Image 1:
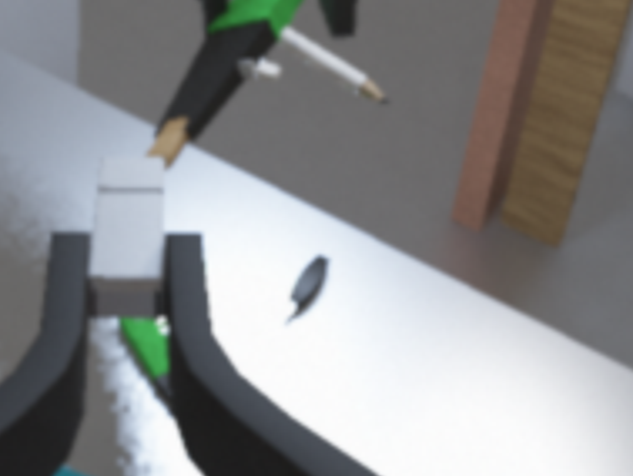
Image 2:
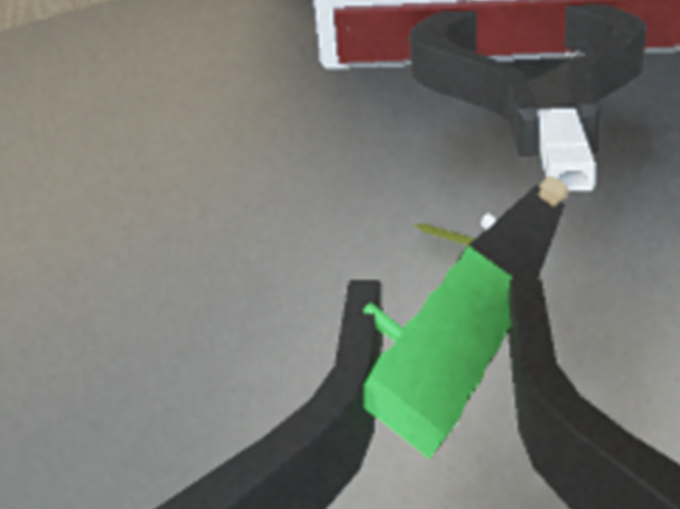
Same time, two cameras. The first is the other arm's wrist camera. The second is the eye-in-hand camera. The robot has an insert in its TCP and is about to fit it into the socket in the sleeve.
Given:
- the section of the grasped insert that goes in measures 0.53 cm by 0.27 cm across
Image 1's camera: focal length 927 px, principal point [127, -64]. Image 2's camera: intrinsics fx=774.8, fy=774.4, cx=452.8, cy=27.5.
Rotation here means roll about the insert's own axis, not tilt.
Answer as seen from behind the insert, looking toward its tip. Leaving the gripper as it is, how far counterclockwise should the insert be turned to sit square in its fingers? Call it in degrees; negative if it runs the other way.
27

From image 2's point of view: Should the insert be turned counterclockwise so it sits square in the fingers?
Yes
